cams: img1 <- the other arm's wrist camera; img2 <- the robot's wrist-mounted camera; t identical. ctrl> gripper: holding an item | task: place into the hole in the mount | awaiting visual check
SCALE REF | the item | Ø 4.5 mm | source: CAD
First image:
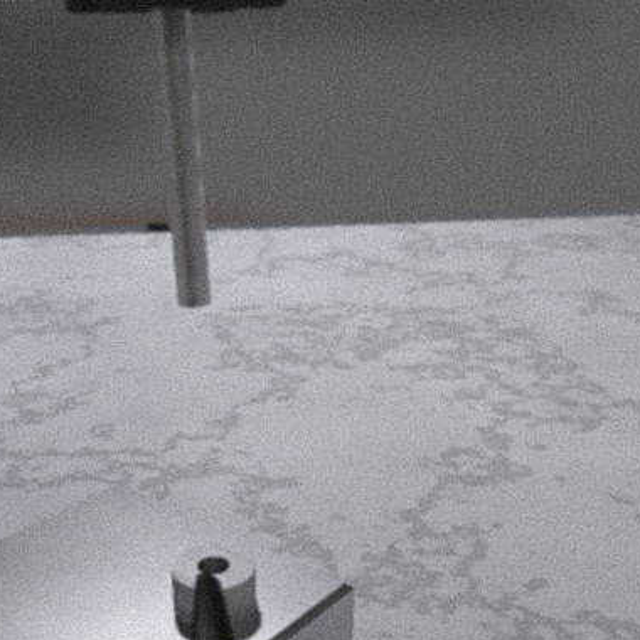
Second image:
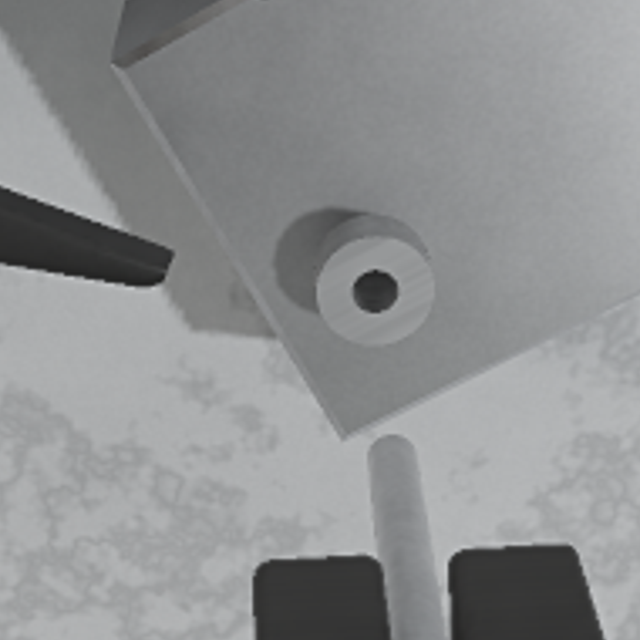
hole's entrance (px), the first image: (213, 565)
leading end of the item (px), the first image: (194, 302)
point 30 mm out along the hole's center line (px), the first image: (206, 380)
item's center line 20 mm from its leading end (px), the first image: (181, 146)
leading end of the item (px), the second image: (392, 457)
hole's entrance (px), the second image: (375, 291)
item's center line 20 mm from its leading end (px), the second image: (406, 565)
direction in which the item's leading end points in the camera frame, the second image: [0.04, -0.38, 0.92]
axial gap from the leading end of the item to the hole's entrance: 4.16 cm
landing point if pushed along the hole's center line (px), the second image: (365, 278)
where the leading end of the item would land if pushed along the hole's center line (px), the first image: (206, 571)

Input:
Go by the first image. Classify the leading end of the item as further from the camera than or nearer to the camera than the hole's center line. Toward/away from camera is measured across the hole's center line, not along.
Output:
nearer

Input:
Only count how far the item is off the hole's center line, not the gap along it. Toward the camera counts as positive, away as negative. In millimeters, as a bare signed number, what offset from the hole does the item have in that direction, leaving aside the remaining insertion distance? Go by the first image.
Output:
1.5

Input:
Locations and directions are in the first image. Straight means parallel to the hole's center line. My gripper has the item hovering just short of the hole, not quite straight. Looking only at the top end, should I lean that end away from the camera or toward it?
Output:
Away from the camera.

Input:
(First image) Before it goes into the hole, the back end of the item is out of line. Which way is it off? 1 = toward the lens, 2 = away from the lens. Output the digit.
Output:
1

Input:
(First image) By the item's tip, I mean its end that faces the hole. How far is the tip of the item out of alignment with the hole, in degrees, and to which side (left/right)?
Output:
2 degrees, right

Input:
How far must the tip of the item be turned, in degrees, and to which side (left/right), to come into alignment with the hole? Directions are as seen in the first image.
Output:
2 degrees, left

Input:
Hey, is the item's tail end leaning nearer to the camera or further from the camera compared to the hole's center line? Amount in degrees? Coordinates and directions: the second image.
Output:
3° nearer

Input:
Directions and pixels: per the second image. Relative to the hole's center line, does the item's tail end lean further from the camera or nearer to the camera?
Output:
nearer
